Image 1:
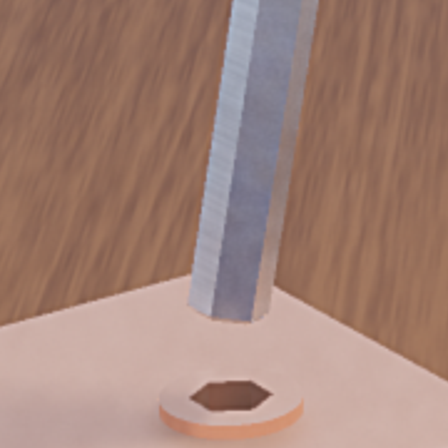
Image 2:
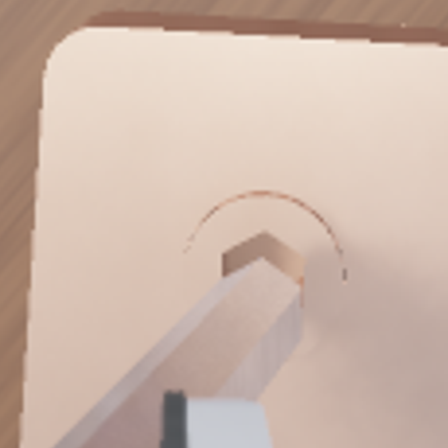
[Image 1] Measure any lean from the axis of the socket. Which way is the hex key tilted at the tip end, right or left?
Left

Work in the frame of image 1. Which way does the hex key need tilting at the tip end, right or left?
Right

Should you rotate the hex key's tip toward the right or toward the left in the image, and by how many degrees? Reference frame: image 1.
Toward the right, 10.4°

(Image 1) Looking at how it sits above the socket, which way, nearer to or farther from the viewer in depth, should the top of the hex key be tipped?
Toward the viewer

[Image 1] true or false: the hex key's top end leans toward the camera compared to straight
false

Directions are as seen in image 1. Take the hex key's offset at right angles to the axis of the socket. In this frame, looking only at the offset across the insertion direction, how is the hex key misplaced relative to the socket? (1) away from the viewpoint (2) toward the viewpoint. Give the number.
2

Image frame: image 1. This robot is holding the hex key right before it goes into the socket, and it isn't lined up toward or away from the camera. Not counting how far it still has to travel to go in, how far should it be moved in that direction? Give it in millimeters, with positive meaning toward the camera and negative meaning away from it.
-0.6 mm

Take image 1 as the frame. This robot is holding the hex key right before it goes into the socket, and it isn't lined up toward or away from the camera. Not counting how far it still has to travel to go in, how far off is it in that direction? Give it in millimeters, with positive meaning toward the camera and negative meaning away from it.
+0.6 mm
